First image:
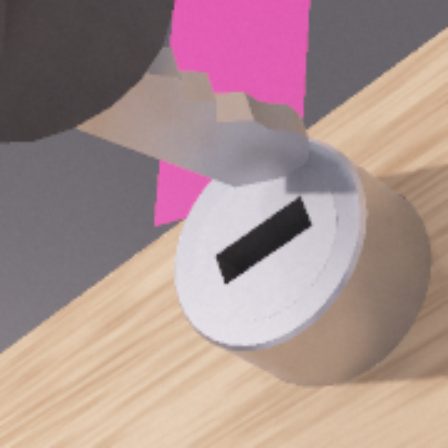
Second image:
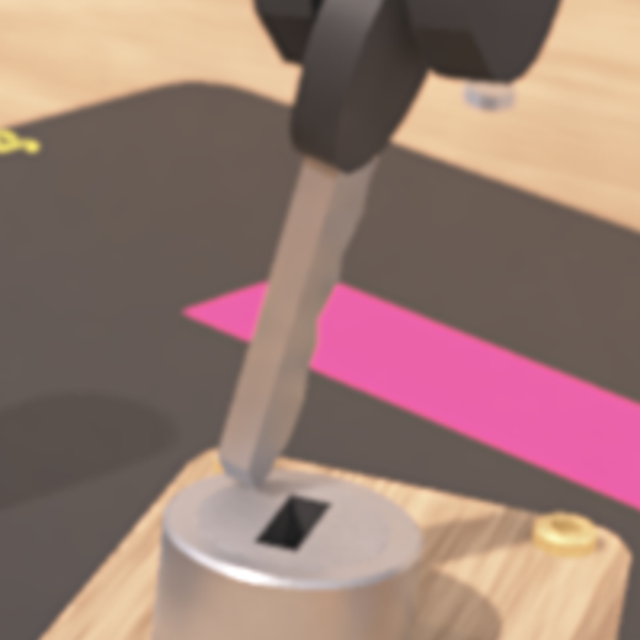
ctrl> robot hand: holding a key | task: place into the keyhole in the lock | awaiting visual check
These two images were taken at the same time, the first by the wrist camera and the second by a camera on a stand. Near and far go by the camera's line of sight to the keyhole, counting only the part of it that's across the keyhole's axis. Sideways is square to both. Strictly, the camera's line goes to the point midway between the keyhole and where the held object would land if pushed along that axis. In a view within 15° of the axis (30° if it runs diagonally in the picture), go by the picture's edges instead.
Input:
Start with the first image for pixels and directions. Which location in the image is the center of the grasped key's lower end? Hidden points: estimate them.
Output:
(290, 157)
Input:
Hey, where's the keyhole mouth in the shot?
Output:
(262, 241)
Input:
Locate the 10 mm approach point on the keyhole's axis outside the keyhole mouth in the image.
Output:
(194, 199)
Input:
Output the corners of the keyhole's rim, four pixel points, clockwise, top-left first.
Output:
(215, 255), (300, 195), (313, 225), (225, 285)
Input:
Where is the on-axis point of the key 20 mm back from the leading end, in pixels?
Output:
(152, 100)
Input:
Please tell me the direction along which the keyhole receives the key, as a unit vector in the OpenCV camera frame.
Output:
[0.70, 0.29, 0.65]
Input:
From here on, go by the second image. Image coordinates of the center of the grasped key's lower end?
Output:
(246, 475)
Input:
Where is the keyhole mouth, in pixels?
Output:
(293, 523)
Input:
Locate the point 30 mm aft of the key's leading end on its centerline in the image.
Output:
(350, 133)
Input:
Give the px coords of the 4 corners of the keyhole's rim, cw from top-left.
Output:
(290, 494), (332, 503), (296, 553), (253, 543)
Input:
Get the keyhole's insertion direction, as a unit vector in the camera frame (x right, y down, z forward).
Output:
[-0.05, 0.87, 0.49]
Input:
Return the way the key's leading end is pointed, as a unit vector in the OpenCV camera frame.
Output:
[-0.20, 0.80, 0.57]
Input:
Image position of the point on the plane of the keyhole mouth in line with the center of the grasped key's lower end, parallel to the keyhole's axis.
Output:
(246, 481)
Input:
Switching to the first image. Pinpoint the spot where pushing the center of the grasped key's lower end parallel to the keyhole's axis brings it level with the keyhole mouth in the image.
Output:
(293, 159)
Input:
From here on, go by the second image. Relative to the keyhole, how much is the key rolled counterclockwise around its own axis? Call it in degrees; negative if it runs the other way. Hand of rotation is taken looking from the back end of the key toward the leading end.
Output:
-7
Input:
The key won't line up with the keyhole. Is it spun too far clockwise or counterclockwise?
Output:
It's spun 7° too far clockwise.
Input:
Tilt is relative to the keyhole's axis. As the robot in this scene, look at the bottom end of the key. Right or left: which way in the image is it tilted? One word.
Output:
left
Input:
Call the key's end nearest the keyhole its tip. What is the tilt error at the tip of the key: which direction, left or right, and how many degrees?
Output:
Left, 9°
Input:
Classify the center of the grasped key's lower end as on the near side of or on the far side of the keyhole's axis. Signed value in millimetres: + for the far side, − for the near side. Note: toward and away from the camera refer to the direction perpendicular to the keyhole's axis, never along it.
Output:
7
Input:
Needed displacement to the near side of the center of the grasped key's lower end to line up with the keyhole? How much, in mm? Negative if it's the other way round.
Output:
7
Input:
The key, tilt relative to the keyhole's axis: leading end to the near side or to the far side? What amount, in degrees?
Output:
far side, 5 deg
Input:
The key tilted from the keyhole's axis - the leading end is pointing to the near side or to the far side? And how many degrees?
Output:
far side, 5 deg
